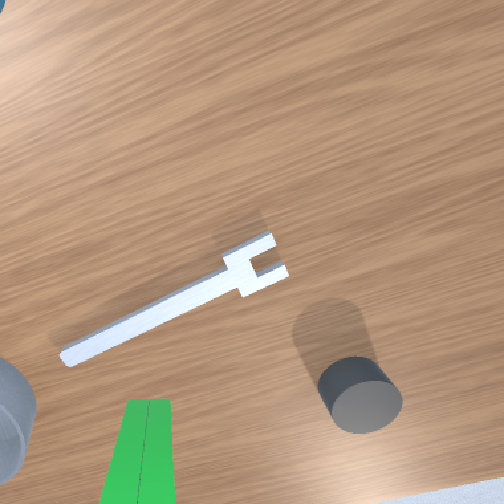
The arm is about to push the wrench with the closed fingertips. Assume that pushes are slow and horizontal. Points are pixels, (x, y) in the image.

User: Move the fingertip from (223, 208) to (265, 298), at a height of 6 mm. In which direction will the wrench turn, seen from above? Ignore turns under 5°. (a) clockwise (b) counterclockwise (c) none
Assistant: a
